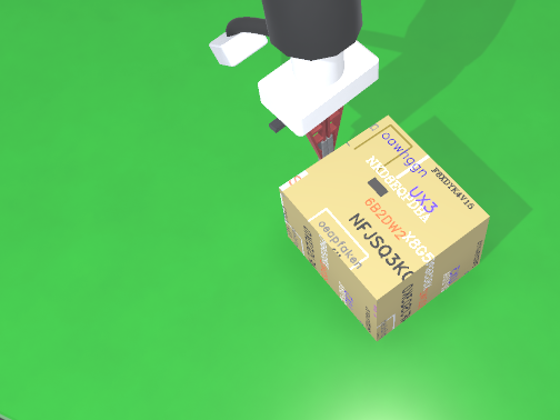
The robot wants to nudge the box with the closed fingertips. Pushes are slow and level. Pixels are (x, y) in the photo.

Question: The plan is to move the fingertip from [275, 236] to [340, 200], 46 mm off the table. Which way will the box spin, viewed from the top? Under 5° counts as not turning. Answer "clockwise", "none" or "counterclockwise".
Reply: clockwise
